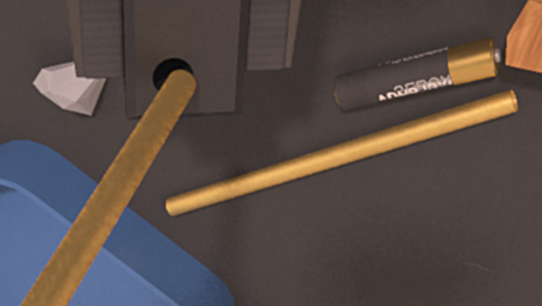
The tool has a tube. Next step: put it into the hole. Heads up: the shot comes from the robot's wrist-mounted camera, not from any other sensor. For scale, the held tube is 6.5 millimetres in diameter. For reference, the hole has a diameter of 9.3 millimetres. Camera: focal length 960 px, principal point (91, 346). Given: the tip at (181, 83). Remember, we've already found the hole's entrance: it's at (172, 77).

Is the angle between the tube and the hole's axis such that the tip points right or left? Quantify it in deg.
20.0° right
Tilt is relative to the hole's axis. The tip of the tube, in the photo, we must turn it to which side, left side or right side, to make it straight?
left
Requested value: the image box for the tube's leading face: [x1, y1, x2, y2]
[167, 70, 195, 97]
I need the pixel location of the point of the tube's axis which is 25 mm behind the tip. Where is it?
(148, 137)
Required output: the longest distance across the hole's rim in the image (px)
42
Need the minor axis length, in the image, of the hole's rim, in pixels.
38
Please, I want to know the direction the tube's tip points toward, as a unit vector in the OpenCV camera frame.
[0.34, -0.63, 0.70]
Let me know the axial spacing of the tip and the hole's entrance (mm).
3.5
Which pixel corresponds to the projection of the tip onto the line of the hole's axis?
(174, 84)
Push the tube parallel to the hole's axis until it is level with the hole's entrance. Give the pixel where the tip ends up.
(180, 76)
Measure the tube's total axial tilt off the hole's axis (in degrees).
20.4
